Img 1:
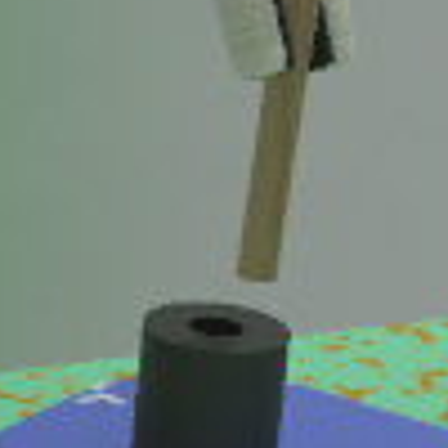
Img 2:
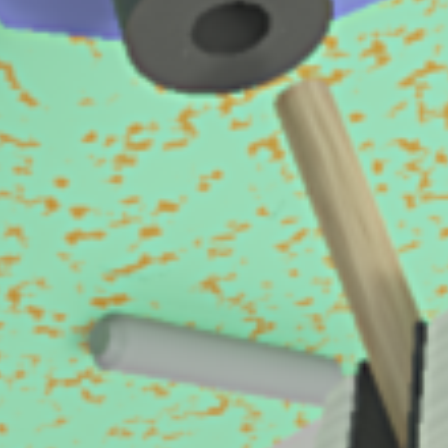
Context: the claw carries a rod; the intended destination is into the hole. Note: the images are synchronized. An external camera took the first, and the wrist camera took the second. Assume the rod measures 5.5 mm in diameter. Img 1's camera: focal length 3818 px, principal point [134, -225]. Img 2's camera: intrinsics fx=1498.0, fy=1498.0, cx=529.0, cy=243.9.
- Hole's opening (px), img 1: [216, 326]
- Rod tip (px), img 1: [256, 275]
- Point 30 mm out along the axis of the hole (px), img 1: [238, 110]
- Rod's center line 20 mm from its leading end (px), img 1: [278, 131]
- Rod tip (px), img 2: [302, 98]
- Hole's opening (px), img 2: [231, 28]
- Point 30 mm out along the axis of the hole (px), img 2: [314, 298]
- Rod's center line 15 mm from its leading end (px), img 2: [353, 229]
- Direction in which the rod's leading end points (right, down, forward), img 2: [-0.37, -0.81, 0.46]
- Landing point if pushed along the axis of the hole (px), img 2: [280, 31]
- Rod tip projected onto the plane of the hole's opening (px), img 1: [250, 335]
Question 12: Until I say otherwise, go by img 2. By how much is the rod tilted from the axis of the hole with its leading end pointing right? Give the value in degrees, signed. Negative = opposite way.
-2
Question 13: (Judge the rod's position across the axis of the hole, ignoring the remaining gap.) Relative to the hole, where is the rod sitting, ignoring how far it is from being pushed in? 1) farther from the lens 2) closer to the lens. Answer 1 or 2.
1
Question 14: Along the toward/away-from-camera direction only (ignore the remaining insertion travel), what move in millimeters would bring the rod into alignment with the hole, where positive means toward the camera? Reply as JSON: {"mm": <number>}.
{"mm": 2.3}
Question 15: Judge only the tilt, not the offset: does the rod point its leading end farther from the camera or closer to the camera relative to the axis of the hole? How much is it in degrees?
0 degrees
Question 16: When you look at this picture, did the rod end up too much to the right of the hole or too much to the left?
right
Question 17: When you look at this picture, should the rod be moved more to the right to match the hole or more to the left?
left
